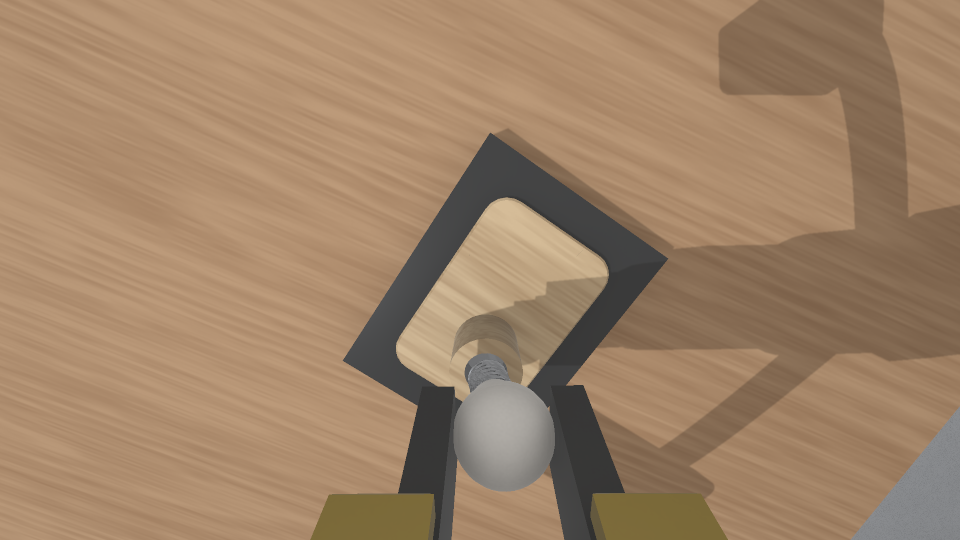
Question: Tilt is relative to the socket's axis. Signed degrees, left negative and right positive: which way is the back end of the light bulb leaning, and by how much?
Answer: +7°
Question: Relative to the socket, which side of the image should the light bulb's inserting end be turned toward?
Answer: Right
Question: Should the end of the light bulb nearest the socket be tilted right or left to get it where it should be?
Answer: right
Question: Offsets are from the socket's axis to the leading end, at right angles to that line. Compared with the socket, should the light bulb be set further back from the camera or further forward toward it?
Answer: Further forward
